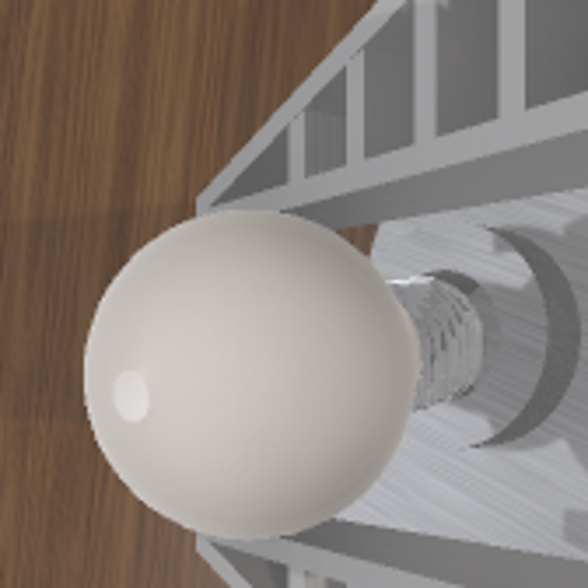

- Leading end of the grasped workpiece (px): (429, 341)
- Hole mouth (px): (440, 335)
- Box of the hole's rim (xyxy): [386, 270, 500, 401]
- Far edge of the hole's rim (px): (387, 333)
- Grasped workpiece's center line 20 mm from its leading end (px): (322, 360)
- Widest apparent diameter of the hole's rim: 131 px
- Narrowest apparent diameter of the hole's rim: 112 px
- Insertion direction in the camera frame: [0.70, 0.00, 0.72]
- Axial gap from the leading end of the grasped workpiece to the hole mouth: 3 mm
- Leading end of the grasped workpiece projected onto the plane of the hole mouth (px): (444, 341)
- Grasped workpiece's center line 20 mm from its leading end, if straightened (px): (311, 336)
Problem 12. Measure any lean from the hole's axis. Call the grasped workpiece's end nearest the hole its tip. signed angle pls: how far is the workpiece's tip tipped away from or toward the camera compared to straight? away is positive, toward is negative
+4°
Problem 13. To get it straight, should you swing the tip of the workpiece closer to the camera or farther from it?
closer
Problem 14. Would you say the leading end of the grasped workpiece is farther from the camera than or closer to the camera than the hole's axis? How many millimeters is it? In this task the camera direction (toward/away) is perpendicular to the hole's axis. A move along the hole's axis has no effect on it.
0 mm
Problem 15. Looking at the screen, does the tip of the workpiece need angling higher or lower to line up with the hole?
Lower
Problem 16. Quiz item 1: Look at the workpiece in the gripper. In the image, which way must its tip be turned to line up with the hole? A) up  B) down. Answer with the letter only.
B
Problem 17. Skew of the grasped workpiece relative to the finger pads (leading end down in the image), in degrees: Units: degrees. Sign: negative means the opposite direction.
-7
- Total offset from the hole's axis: 1 mm
